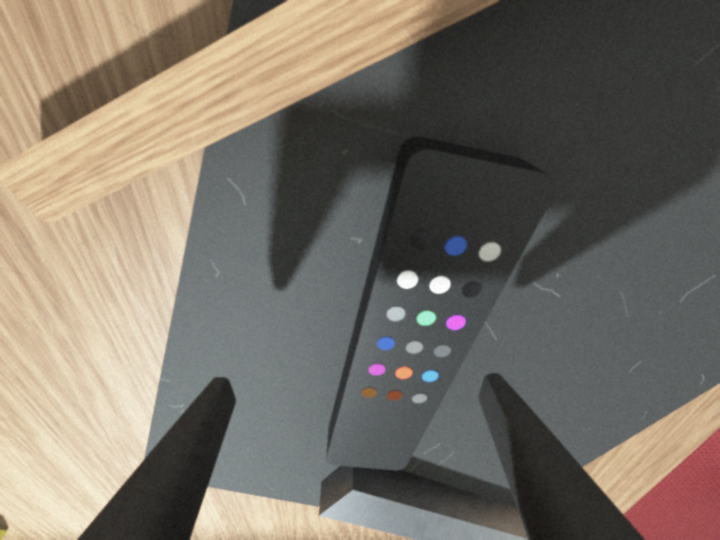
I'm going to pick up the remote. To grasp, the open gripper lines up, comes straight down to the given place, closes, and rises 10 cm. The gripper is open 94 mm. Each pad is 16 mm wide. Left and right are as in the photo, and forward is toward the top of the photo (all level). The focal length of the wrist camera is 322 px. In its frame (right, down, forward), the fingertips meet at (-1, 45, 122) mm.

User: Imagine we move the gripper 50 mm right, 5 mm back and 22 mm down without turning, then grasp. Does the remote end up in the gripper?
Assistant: No.
